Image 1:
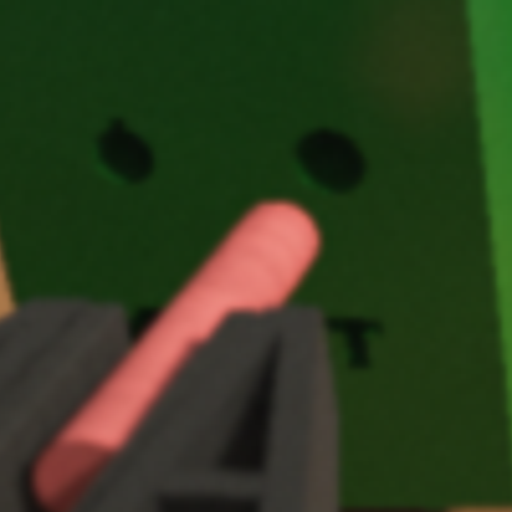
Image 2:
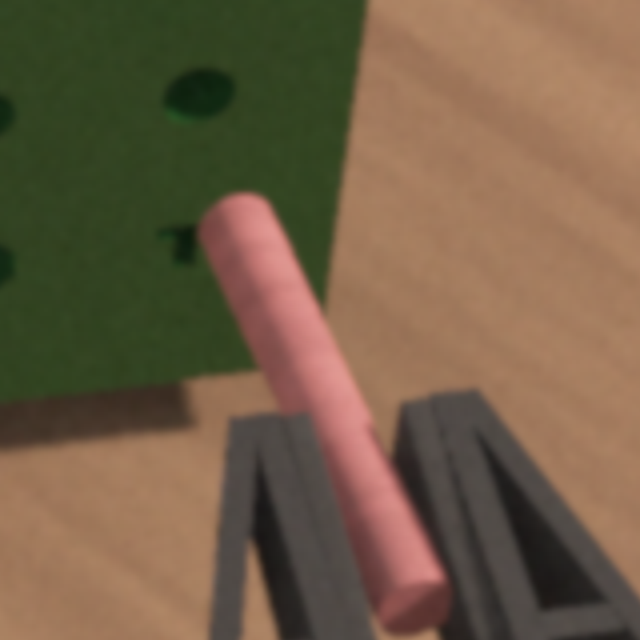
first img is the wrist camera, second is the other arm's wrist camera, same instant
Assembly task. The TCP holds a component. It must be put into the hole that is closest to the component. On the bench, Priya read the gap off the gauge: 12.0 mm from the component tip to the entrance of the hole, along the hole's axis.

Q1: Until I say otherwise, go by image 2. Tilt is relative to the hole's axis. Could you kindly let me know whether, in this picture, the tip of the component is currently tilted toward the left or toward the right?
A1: The tip is tilted toward the left.
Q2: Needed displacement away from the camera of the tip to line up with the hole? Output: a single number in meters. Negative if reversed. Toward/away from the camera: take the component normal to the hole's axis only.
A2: -0.0007
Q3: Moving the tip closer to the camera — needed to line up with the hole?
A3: Yes
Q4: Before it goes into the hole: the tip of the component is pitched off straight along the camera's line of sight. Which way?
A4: Away from the lens
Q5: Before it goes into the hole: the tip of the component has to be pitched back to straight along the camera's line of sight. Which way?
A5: Toward the lens
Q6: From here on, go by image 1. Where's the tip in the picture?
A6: [278, 239]
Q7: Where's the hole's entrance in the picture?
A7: [329, 162]
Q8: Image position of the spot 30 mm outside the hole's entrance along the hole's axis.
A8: [177, 356]
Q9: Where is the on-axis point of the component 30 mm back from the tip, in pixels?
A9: [135, 423]
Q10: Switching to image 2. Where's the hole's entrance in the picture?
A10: [199, 95]
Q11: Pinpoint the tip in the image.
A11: [235, 225]
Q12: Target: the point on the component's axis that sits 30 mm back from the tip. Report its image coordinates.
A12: [377, 528]
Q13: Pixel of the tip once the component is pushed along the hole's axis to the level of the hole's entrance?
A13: [199, 102]
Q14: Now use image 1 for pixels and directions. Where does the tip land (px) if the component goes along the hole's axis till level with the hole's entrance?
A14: [331, 170]
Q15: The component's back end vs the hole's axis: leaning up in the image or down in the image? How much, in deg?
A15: Up, 5.7 degrees
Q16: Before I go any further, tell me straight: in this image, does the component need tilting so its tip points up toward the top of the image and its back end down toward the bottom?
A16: Yes
